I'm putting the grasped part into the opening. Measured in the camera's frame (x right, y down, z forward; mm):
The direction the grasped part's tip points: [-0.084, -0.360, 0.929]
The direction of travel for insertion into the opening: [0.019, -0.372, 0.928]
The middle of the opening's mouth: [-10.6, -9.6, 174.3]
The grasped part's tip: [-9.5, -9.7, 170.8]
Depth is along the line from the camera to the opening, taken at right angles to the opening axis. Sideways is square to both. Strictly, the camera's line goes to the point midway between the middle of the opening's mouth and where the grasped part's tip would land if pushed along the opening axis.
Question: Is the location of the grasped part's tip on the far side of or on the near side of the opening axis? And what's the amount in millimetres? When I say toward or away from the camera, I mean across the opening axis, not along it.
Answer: 1.6 mm to the near side
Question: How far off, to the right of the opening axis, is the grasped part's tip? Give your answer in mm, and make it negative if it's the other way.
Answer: 0.8
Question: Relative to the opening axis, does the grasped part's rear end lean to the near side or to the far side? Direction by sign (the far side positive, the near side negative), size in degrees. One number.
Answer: -2
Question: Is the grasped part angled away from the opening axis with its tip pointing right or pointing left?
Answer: Left
